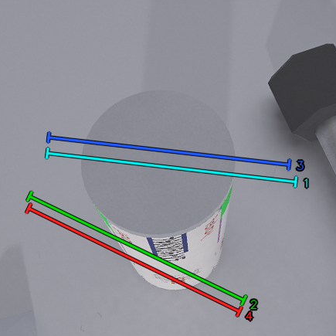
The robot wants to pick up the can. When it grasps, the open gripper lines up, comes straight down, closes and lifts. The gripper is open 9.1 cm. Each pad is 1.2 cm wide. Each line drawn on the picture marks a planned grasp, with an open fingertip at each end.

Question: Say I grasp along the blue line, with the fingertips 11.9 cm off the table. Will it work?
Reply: Yes
